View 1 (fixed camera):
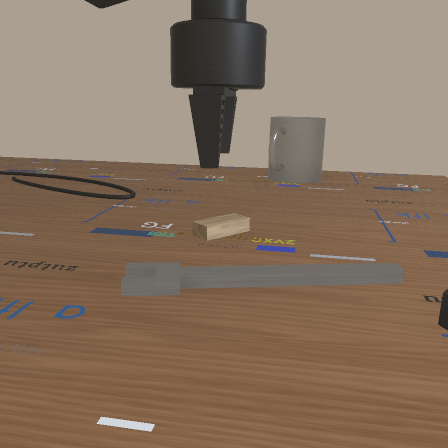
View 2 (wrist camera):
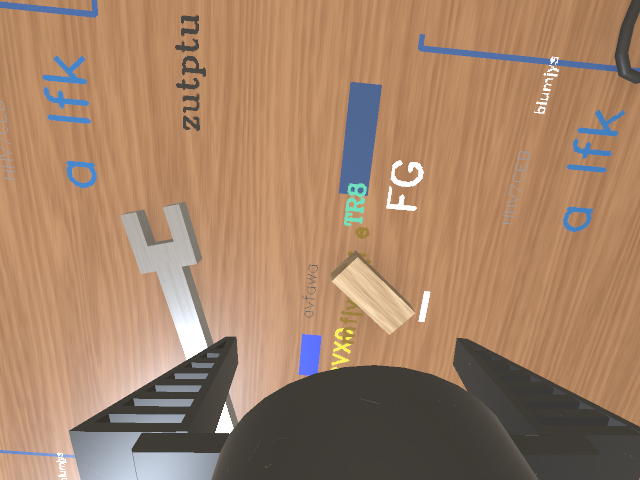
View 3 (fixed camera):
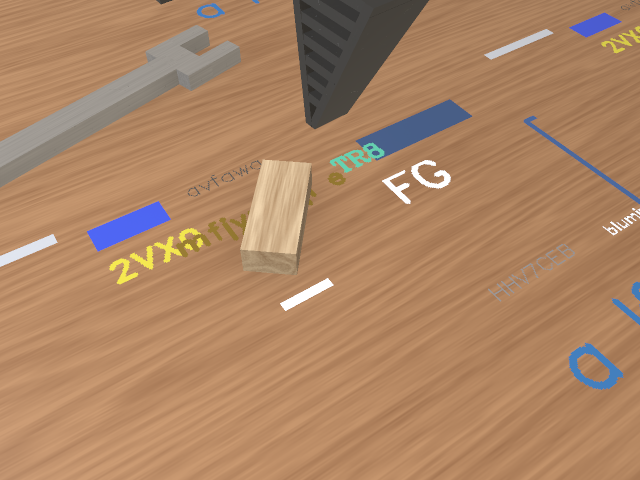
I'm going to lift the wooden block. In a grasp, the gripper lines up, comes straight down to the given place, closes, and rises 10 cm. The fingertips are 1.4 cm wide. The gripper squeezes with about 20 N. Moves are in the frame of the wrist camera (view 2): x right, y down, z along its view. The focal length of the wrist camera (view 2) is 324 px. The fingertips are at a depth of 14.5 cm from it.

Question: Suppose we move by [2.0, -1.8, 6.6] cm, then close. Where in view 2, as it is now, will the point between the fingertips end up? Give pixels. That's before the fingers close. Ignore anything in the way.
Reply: [368, 287]

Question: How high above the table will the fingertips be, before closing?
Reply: 0.6 cm

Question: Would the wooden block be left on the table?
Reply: No.
